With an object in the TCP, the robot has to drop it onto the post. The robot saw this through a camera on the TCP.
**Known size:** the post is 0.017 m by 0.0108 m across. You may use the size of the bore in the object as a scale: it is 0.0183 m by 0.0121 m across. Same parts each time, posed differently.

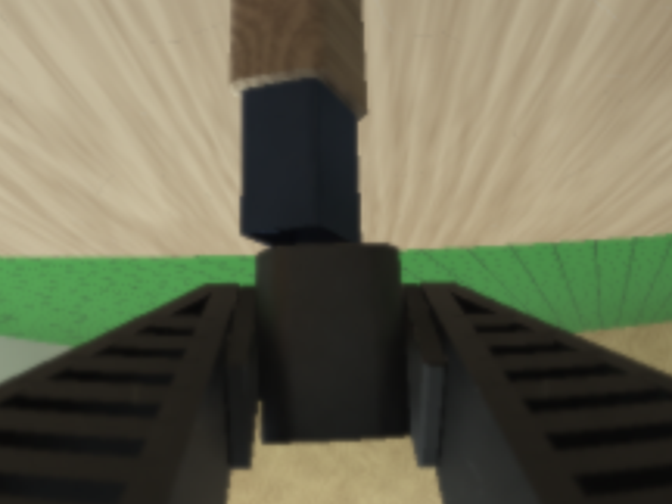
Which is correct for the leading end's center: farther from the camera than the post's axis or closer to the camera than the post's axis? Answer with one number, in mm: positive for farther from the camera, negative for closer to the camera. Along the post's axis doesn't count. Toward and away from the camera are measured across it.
-0.7
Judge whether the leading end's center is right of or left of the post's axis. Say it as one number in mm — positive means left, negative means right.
-2.7
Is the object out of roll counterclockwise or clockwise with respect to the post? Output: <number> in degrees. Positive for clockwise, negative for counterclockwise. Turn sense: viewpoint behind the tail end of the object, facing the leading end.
22
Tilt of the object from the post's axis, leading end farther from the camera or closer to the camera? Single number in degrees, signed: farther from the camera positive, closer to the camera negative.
1
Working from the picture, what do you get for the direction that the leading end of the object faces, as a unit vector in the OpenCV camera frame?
[-0.04, -0.94, 0.34]

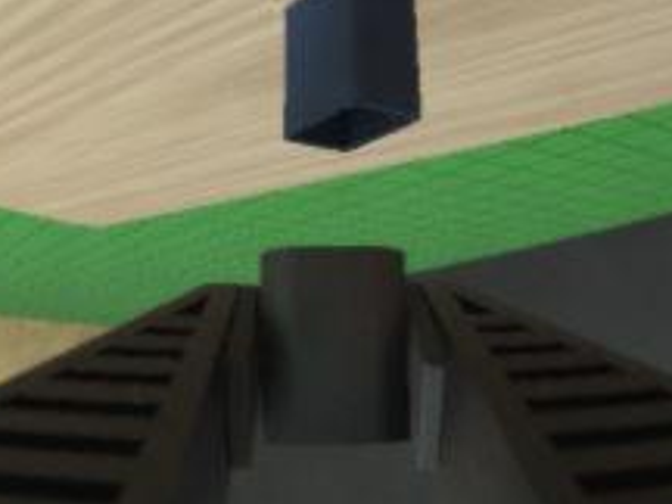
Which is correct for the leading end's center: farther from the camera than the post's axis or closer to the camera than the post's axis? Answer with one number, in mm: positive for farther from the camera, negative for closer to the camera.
4.1
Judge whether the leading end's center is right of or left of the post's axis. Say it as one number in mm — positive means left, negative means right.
3.0
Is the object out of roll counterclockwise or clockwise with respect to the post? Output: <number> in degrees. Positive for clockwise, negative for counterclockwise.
-29
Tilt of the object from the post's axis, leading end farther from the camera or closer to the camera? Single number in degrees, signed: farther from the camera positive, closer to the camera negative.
0
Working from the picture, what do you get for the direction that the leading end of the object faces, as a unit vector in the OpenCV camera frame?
[-0.01, -0.95, 0.32]

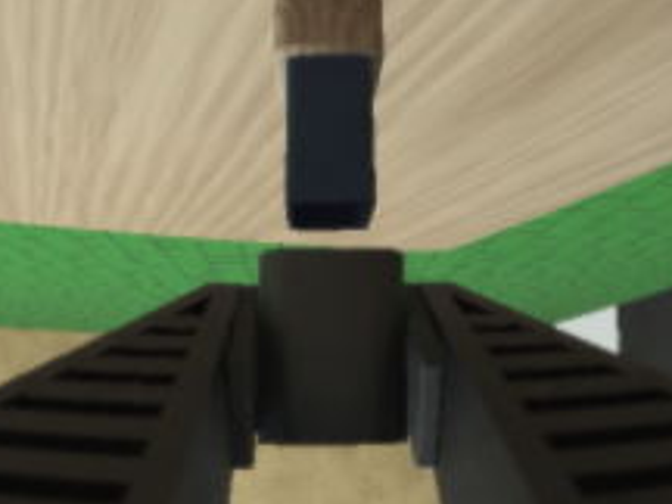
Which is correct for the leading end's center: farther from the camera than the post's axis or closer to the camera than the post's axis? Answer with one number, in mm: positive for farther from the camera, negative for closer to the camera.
0.0
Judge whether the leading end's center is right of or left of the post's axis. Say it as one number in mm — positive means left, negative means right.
0.0
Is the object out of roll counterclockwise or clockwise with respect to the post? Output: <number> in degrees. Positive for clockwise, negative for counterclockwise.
0
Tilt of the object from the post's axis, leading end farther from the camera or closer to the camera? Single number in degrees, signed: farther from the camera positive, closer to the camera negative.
0
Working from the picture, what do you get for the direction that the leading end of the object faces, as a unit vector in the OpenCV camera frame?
[0.00, -0.95, 0.31]

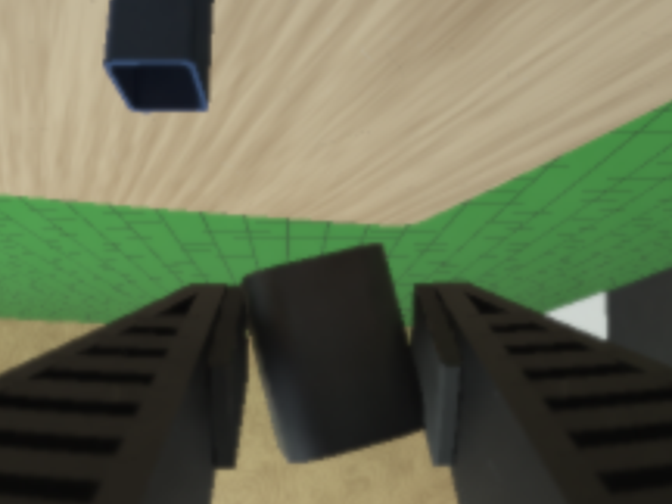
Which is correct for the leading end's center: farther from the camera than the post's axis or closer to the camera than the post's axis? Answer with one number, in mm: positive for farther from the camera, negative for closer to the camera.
6.4
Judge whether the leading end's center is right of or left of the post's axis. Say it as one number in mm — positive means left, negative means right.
-18.5
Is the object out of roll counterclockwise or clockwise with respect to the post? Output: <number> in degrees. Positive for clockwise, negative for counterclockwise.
6
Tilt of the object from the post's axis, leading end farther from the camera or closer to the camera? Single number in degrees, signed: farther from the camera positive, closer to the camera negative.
-3
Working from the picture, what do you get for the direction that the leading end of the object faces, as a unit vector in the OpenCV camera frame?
[-0.24, -0.94, 0.23]

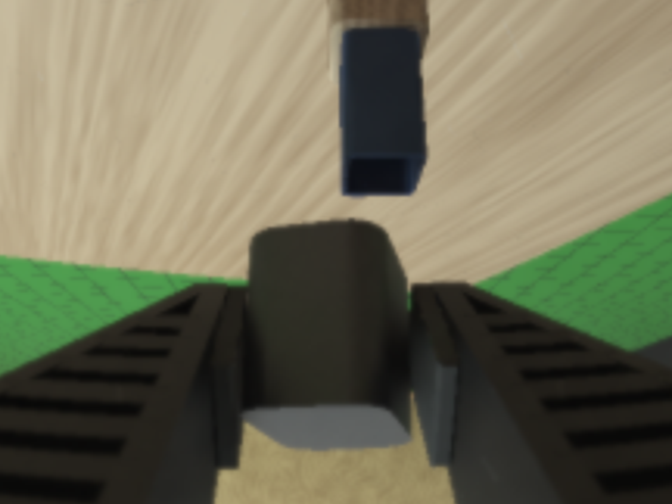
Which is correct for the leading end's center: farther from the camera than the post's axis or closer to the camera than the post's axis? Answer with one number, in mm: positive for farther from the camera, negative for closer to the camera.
-4.5
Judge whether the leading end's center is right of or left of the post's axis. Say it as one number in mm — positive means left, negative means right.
6.8
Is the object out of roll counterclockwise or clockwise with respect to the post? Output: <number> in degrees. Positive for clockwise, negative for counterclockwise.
-16
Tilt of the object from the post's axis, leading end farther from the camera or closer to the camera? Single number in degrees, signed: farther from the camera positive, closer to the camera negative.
10
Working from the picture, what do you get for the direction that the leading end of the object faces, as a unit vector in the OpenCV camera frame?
[0.02, -0.83, 0.55]
